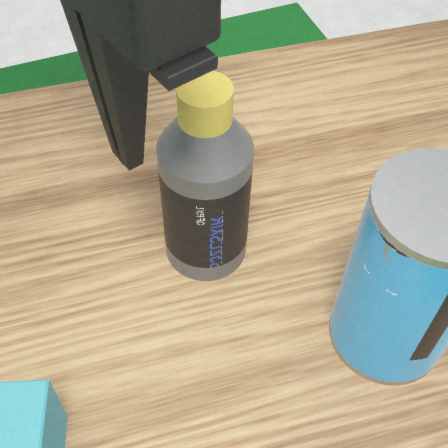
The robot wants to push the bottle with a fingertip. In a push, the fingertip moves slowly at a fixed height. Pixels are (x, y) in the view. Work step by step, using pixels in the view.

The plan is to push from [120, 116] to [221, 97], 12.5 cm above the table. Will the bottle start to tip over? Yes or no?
Center of mass: [205, 191]
The push is 12.5 cm up, and the edge of the base is 2.6 cm past the center of mass.
Tipping takes table friction over about 0.2, and most tables have more.
Answer: Yes
